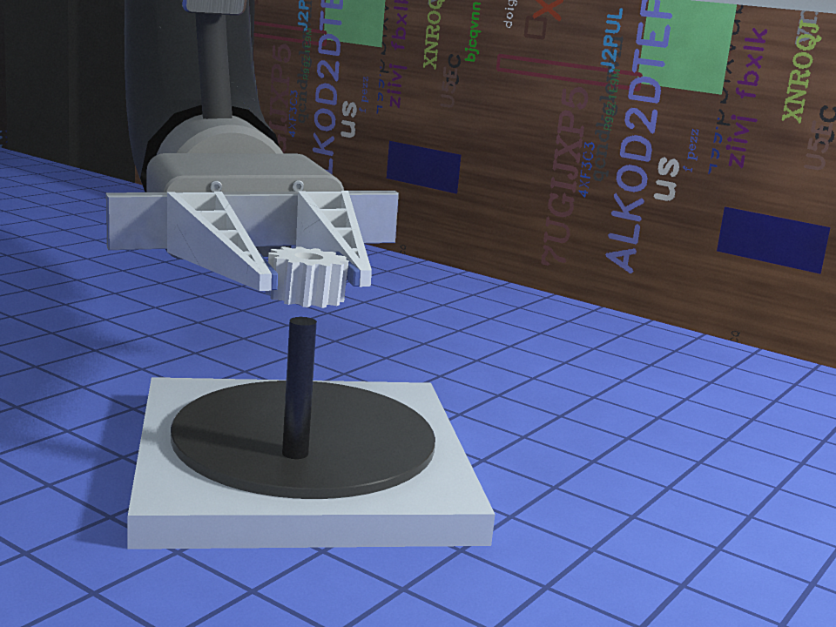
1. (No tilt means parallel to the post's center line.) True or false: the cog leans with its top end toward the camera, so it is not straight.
False
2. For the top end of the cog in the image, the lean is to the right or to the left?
right
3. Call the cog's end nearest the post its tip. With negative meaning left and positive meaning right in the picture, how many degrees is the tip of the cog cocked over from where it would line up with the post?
-2°
